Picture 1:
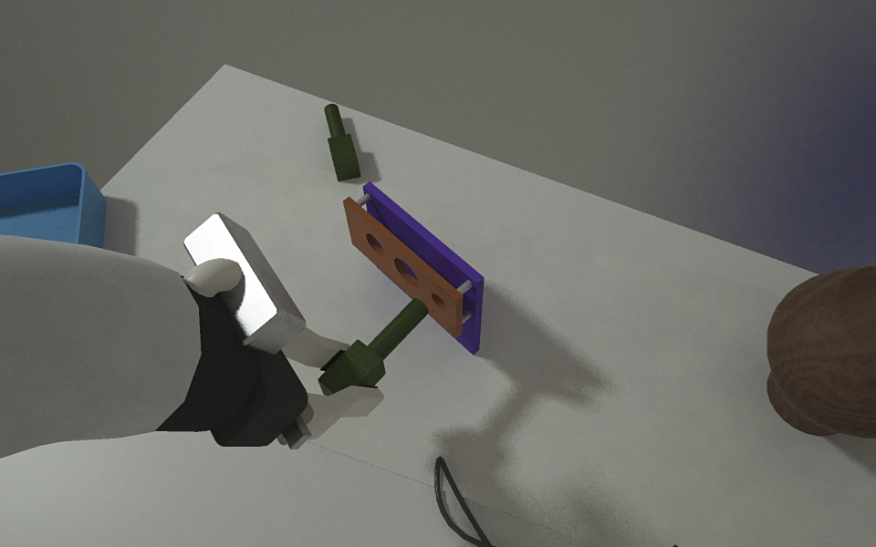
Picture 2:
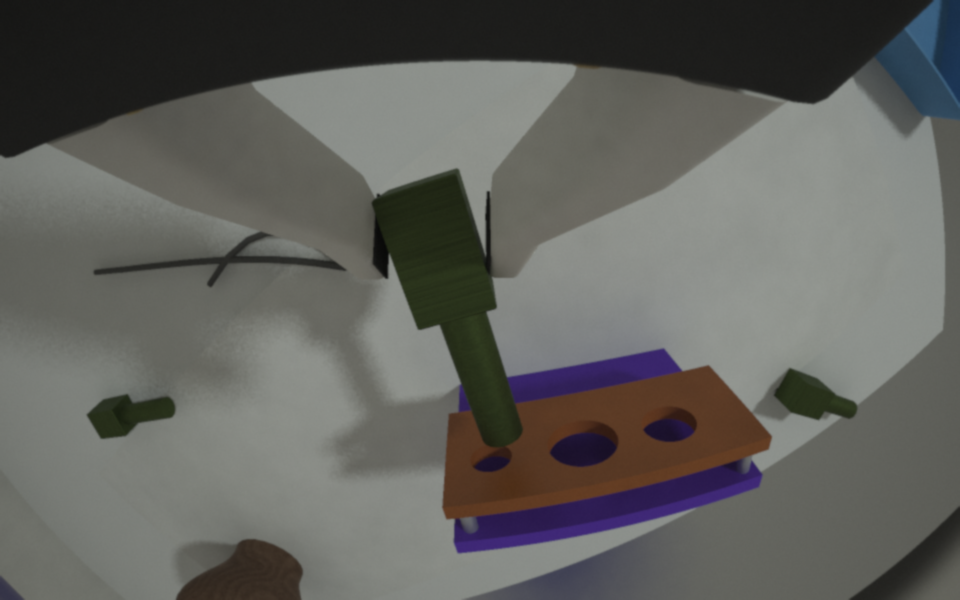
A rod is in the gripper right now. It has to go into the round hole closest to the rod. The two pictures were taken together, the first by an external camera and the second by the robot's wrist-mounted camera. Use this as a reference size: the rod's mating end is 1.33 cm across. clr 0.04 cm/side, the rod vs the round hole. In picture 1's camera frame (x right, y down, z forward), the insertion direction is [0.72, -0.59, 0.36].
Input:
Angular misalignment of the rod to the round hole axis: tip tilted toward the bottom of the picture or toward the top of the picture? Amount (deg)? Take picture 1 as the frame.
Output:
Up, 6°
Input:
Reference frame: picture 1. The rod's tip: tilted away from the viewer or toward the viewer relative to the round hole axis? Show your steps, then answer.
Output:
If it were straight, the rod would be seen about 72° from end-on
It's seen about 69° from end-on
Its tail end leans 72 - 69 = 3° toward the viewer, so its tip points away from the viewer
Answer: Away
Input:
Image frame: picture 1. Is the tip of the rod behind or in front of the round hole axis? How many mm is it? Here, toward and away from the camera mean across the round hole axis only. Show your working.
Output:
Picture 1: tip at (420, 306), round hole at (438, 302)
Picture 2: tip at (502, 433), round hole at (490, 457)
Let g be the gap along the axis, d the offset away from picture 1's camera, and s the offset downward in picture 1
s ≈ -5.3 mm
In picture 1 it looks 10.4 mm out along the axis: 0.94 g + 0.34 d = 10.4
In picture 2 it looks 5.1 mm across the axis (right is positive): 0.49 d - 0.87 s = 5.1
Solving: g = 10.7 mm, d = 1.0 mm
Answer: Behind, 1.0 mm
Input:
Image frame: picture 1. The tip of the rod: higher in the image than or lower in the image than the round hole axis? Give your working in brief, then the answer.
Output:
Tip at (420, 306), round hole at (438, 302)
Gap along the axis ≈ 10.7 mm
Pushed straight in, it lands at (433, 295)
Its miss has a component of 8.3 px toward the top of the picture
Scale that way ≈ 1.57 px/mm
Offset = 8.3 / 1.57 = 5.3 mm
Answer: Higher
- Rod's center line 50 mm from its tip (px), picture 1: (367, 361)
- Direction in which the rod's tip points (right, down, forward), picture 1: [0.64, -0.65, 0.41]
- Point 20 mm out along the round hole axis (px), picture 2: (480, 410)
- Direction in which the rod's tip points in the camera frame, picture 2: [0.28, 0.89, 0.36]
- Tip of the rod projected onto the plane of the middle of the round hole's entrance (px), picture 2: (506, 457)
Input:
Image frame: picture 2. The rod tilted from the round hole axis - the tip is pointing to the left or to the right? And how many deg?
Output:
Right, 7°
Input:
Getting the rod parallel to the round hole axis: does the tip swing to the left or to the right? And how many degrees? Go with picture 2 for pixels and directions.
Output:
Left, 7°
